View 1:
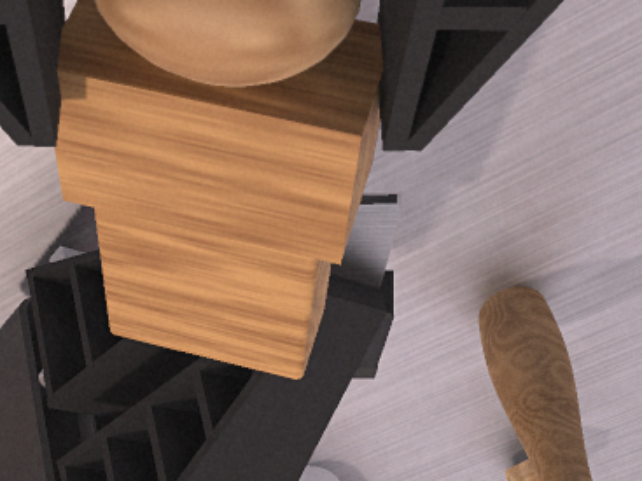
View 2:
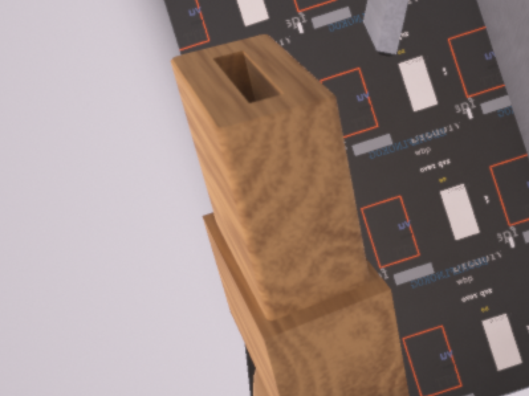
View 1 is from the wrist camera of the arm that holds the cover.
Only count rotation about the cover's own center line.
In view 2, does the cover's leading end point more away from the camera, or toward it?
Toward
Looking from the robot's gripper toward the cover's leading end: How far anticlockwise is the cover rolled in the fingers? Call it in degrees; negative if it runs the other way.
-16
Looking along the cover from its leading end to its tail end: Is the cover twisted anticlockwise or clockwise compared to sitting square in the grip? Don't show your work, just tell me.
Anticlockwise
